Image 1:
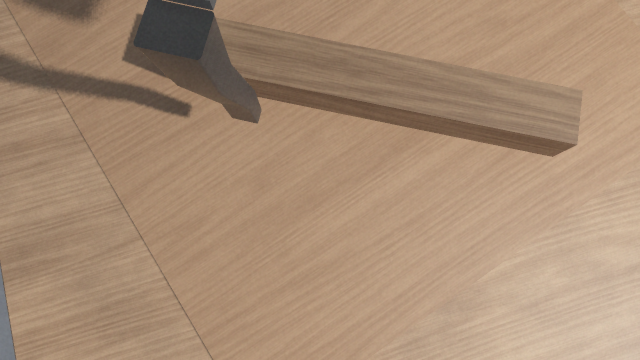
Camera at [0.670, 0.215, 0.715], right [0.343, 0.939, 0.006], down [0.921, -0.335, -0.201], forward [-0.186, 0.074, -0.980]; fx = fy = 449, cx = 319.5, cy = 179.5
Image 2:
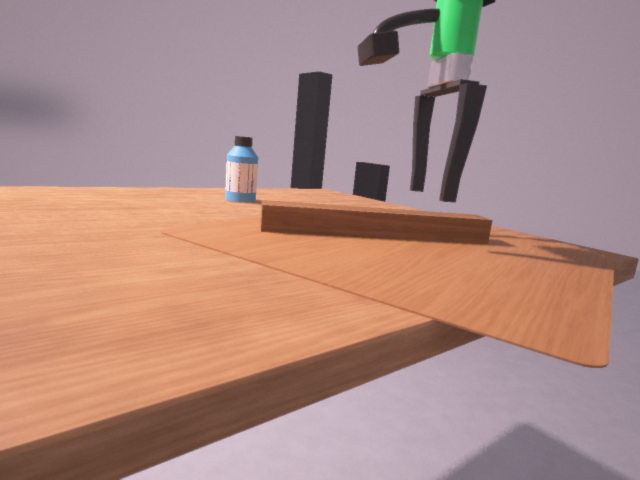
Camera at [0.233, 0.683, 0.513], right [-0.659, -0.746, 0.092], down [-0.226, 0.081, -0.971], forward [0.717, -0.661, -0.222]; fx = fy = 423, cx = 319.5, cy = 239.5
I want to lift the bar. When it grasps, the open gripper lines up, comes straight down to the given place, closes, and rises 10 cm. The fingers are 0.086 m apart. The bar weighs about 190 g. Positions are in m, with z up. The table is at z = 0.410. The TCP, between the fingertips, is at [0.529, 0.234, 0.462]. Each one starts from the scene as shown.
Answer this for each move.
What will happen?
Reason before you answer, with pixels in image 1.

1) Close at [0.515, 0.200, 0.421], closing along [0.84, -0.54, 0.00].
Open fingertips: [204, 125] and [236, 14]
Their height above the table: 0.011 m
Way in: clear.
The fingers overlap it by 0.019 m from their tips.
Width at the pads: 0.038 m
Once gripped, the pads press on it head-on.
Weight: about 190 g
Center of mass: [364, 84], 0.100 m horizontally from the middle of where it's gripped
The pads can hold that.
Answer: It's held firmly, and lifts cleanly.

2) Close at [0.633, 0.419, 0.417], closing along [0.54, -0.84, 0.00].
Open fingertips: [540, 166] and [603, 73]
Their height above the table: 0.007 m
Way in: clear.
The fingers overlap it by 0.024 m from their tips.
They meet a corner or a slope.
That's too steep for friction to hold.
Answer: It slips out as the fingers close.

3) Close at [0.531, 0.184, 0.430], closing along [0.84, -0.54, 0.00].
Open fingertips: [186, 151] and [220, 34]
Their height above the table: 0.020 m
Way in: a finger hits the bar at [205, 22].
Answer: A finger hits the bar on the way in.
